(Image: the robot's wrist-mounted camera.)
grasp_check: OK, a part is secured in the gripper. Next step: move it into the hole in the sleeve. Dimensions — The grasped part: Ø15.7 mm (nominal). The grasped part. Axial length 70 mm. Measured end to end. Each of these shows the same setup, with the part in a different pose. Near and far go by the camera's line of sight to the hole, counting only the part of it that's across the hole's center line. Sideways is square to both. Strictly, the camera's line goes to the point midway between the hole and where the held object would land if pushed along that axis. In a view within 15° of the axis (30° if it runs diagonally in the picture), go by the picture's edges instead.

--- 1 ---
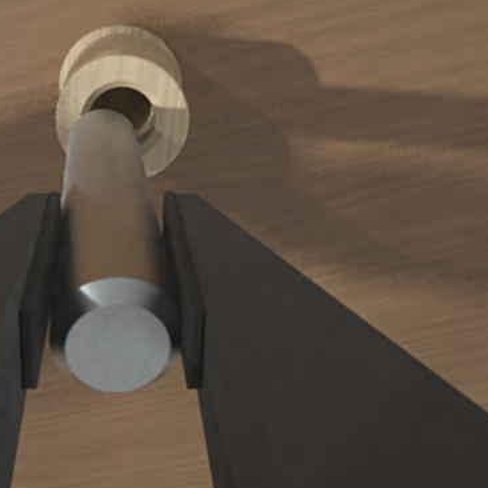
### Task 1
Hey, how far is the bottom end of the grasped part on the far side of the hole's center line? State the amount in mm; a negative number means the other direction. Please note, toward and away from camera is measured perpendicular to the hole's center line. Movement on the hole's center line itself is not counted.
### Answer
3.4
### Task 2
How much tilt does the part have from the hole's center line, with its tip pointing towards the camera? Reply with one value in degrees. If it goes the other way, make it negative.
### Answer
0

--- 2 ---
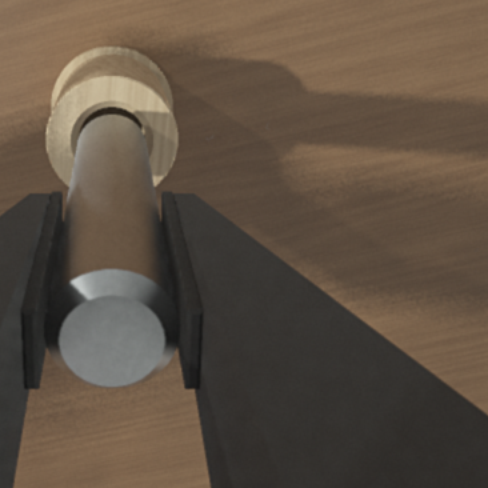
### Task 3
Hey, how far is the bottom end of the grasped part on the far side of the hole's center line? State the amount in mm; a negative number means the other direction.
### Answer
0.0
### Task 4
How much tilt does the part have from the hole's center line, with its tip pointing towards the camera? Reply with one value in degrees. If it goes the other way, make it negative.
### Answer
0

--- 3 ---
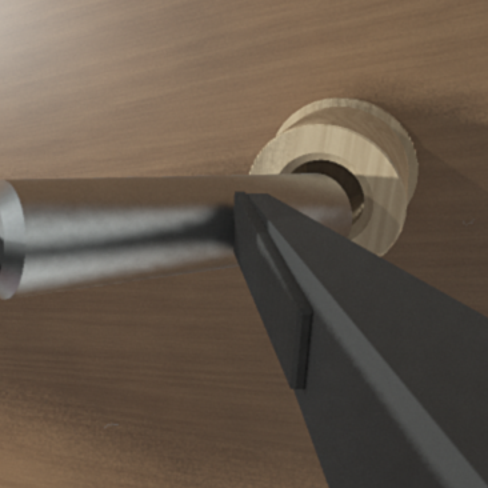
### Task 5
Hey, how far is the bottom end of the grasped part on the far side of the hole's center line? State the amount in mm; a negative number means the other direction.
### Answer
1.1
